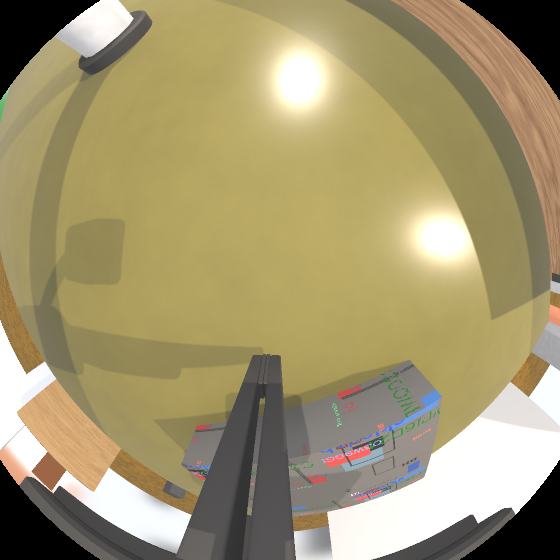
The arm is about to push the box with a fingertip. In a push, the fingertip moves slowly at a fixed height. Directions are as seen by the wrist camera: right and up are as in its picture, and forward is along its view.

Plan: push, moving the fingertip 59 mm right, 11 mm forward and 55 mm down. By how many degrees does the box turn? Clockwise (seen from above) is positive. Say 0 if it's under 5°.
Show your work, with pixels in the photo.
The push goes from (267, 361) to (350, 417).
In the photo, it goes mostly right.
The center of mass is at (328, 472). Projected to the push's height, it's at (326, 461).
The push's line passes above the center of mass.
Pushing right, above the center of mass, turns it clockwise.
Answer: 12
